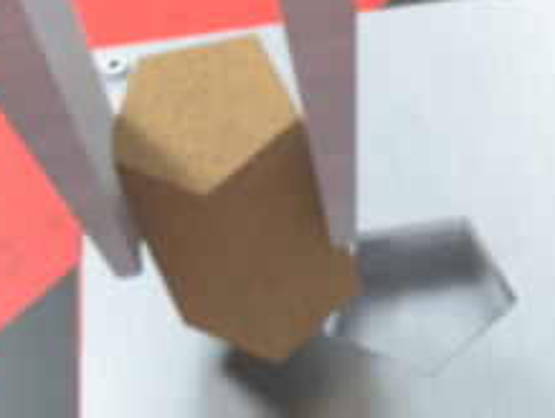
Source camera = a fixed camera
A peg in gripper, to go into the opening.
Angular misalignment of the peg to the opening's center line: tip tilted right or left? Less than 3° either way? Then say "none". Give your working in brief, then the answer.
Tip at (271, 280)
30 mm back along its center line: (217, 150)
If it were straight, that would be at (240, 139)
The difference has a component of 24.9 px left
At about 8.14 px/mm, that's 24.9 / 8.14 = 3.1 mm
Its back end leans asin(3.1 / 30) = 6° that way, so its tip points right
Final answer: right

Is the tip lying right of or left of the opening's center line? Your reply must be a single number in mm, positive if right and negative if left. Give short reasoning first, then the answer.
Tip at (271, 280), opening at (418, 290)
Gap along the axis ≈ 7.2 mm
Pushed straight in, it lands at (278, 312)
Its miss has a component of 141.1 px left
Scale that way ≈ 7.36 px/mm
Offset = 141.1 / 7.36 = 19.2 mm
Final answer: -19.2

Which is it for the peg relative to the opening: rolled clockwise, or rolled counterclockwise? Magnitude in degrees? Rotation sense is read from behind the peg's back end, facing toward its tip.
0°

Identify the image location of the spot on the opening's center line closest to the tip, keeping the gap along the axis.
(413, 259)

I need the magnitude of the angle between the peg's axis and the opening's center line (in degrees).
6°
